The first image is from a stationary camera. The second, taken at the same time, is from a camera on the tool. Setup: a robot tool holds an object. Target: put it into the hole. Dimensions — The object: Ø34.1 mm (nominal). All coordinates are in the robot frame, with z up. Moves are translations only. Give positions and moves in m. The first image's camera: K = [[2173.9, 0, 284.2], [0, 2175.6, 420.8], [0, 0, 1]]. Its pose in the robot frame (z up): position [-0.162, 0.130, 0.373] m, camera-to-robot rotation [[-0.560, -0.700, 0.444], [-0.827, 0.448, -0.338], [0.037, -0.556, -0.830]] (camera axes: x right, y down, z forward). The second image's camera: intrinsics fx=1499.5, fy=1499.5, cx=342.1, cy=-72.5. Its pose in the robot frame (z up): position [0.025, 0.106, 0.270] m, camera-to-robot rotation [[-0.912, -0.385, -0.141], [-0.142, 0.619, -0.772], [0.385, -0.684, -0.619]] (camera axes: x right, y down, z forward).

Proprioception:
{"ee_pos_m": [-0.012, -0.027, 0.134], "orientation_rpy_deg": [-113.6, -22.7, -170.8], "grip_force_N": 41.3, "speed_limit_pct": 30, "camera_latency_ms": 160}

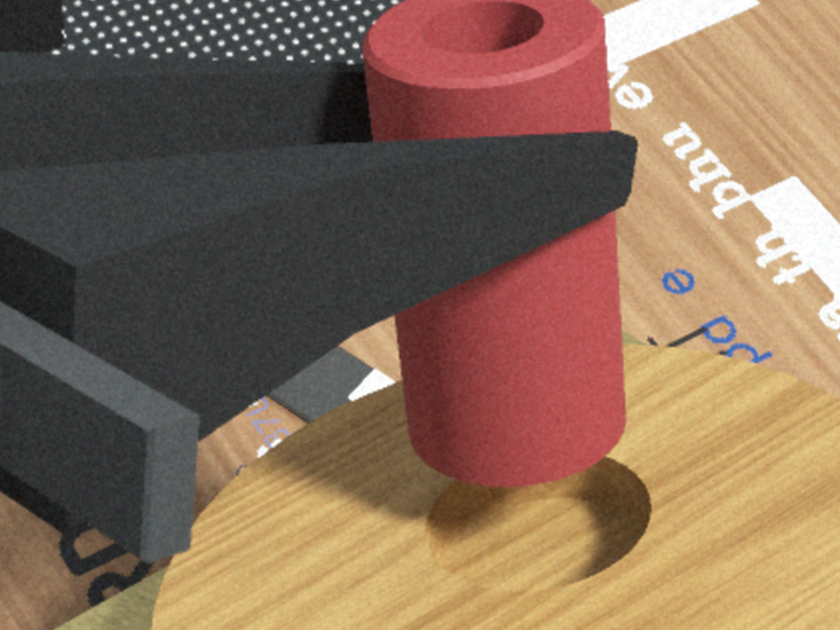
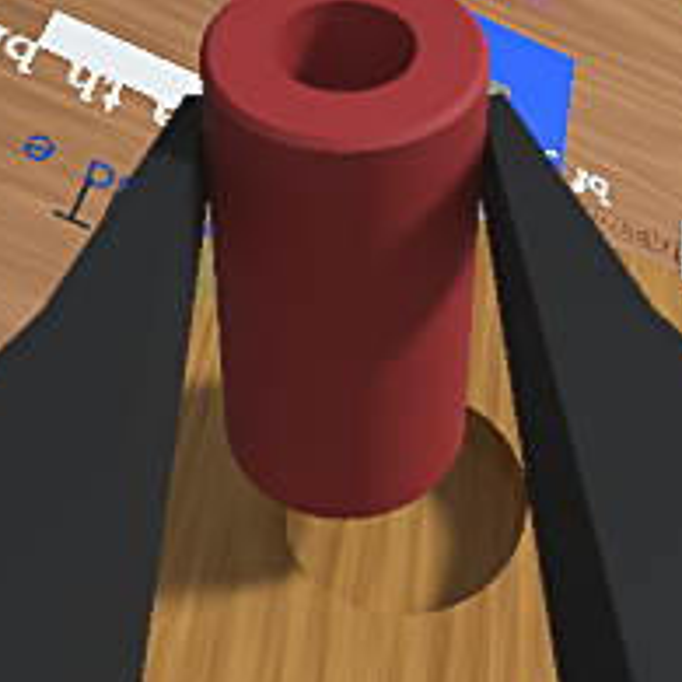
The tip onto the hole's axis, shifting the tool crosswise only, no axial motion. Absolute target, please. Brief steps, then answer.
Now at [-0.012, -0.027, 0.134]
Move by [-0.008, 0.005, 0.004]
x: -0.012 - 0.008 = -0.020
y: -0.027 + 0.005 = -0.022
z: 0.134 + 0.004 = 0.138
Answer: [-0.020, -0.022, 0.138]
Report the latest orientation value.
[-113.6, -22.7, -170.8]
